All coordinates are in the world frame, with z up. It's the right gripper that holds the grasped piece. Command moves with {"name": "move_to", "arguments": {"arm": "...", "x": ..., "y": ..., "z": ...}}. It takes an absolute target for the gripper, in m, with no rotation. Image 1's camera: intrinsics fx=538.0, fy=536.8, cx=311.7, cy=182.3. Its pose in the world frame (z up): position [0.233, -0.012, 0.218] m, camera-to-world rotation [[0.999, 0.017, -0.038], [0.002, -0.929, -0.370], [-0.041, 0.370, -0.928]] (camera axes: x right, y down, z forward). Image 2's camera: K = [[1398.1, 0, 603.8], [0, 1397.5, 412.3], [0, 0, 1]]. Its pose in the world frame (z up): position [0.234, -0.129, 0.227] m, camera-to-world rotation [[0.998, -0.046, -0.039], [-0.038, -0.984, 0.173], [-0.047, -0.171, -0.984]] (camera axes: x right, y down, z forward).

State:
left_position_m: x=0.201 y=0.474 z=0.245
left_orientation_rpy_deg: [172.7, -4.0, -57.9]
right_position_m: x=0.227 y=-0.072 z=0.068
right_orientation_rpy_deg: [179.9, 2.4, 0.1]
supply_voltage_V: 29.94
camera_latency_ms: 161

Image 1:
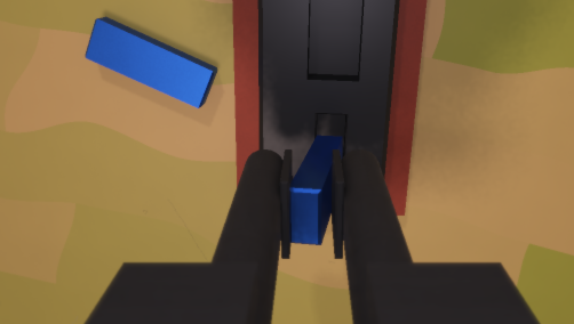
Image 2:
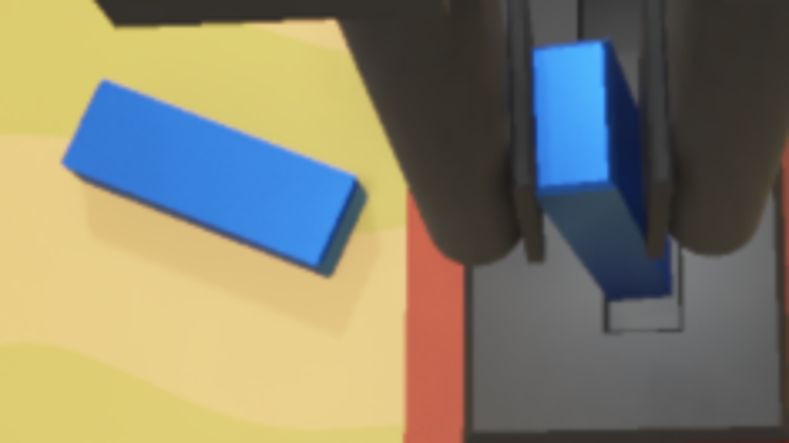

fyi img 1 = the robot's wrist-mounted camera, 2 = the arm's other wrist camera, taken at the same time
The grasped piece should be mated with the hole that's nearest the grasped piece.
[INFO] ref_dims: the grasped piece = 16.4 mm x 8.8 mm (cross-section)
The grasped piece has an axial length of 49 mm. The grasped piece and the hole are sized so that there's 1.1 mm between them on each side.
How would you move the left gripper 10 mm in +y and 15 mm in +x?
{"name": "move_to", "arguments": {"arm": "left", "x": 0.216, "y": 0.484, "z": 0.245}}
